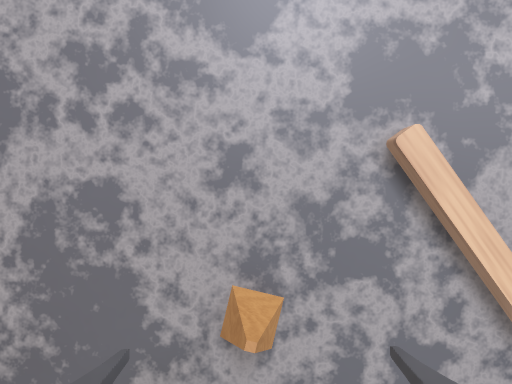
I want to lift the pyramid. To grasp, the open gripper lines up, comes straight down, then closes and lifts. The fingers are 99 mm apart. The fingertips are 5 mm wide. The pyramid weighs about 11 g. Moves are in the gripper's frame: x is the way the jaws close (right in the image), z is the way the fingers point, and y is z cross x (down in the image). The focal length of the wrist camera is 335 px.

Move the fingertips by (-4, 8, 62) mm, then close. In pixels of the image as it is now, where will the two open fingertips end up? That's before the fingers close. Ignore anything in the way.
(164, 311) and (340, 309)

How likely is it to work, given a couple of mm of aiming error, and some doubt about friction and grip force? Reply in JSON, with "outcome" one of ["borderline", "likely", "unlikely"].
{"outcome": "unlikely"}

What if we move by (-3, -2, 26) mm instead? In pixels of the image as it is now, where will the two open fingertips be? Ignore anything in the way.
(144, 321) and (361, 318)

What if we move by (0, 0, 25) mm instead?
(150, 325) and (368, 323)

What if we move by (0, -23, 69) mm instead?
(173, 255) and (343, 253)
